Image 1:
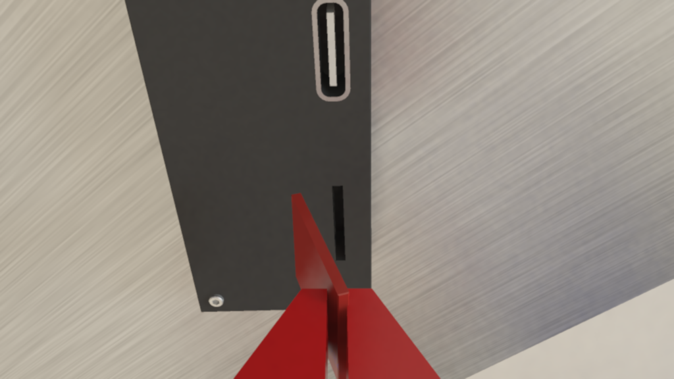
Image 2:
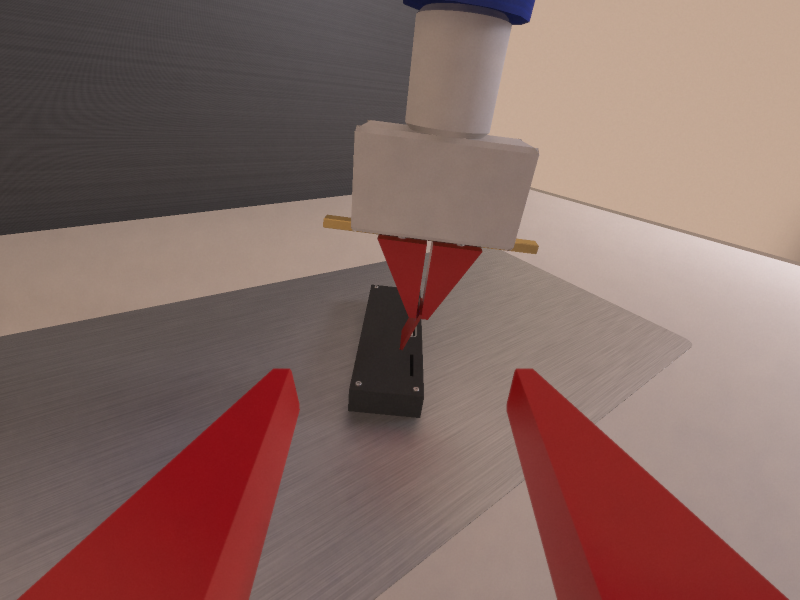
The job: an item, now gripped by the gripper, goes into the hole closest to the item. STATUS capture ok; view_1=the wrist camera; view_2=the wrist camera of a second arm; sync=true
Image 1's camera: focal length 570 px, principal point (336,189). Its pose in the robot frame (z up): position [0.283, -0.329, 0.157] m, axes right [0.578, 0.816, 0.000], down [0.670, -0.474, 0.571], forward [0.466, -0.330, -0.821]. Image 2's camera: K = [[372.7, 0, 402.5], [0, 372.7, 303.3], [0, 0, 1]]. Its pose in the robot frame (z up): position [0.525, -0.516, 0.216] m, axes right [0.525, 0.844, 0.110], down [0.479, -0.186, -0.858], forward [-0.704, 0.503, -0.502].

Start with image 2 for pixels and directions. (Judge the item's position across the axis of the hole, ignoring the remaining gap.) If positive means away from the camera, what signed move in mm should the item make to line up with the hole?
-8 mm
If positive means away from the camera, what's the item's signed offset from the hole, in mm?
+8 mm
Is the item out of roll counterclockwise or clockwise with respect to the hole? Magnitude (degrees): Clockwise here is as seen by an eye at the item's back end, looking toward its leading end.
2 deg clockwise
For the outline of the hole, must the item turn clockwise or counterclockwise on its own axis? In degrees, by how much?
2 deg counterclockwise
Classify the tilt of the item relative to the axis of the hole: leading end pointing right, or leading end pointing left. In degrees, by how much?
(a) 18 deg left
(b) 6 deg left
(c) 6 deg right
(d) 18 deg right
a
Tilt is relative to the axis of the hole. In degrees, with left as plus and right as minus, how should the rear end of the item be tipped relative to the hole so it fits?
+18°
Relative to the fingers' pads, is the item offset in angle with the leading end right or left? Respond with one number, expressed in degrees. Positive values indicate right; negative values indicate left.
-18
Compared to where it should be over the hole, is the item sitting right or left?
left
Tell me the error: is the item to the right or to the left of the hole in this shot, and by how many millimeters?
To the left, 10 millimeters
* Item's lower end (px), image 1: (297,236)
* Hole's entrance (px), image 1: (339,224)
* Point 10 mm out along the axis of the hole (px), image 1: (339,250)
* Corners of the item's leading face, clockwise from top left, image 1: (291,194), (300,192), (304,273), (295,275)
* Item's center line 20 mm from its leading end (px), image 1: (324,296)
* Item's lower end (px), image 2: (401,340)
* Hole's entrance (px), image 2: (411,364)
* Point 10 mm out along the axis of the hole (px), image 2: (413,354)
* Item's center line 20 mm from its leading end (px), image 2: (413,319)
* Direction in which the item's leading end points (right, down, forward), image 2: [-0.42, 0.78, 0.47]
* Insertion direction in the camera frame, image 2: [-0.11, 0.86, 0.50]
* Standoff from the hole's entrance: 15 mm
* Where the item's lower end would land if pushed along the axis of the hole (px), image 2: (399,356)
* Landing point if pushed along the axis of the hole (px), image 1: (301,198)
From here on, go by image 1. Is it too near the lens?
Yes
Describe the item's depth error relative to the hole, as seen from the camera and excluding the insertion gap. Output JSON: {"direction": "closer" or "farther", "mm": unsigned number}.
{"direction": "closer", "mm": 8}
